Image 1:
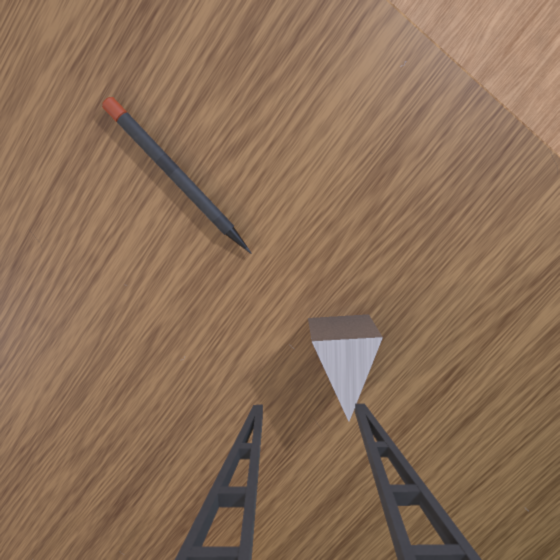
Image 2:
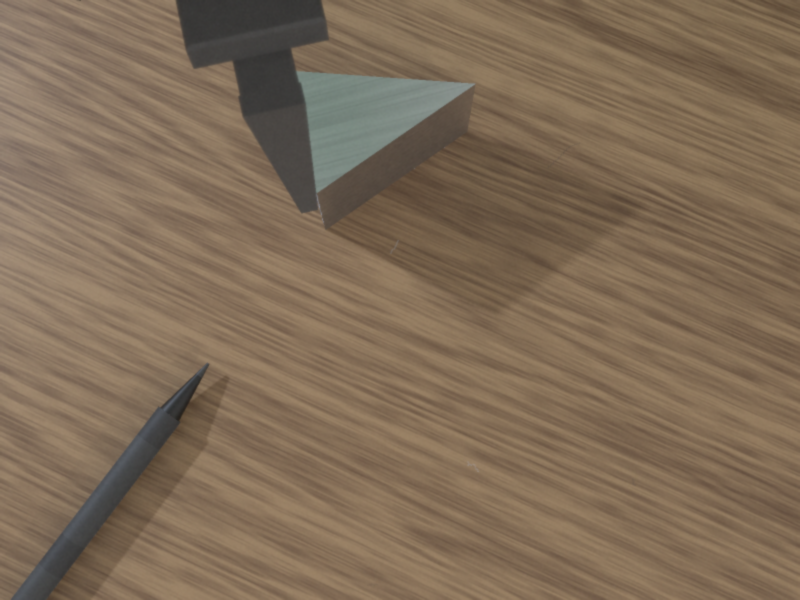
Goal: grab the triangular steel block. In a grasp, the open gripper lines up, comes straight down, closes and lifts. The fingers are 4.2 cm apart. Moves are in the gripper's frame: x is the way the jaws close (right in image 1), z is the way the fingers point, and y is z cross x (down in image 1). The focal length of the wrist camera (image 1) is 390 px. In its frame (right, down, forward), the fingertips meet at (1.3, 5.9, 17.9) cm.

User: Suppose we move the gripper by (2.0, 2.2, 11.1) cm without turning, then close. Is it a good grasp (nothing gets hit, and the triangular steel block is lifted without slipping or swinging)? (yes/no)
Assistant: no

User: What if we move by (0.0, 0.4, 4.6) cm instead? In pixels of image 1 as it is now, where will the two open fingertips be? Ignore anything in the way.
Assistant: (267, 368) and (340, 367)

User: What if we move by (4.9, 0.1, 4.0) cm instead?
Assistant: (353, 367) and (429, 366)

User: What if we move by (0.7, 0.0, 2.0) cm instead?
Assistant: (278, 385) and (361, 384)

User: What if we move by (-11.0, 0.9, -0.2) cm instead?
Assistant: (27, 432) and (117, 431)

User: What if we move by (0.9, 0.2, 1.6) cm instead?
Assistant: (282, 393) and (367, 391)

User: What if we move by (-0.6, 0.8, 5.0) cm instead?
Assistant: (257, 370) and (329, 369)

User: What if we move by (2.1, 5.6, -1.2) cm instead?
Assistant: (309, 528) and (400, 527)

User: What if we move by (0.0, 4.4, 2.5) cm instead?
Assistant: (267, 452) and (344, 452)
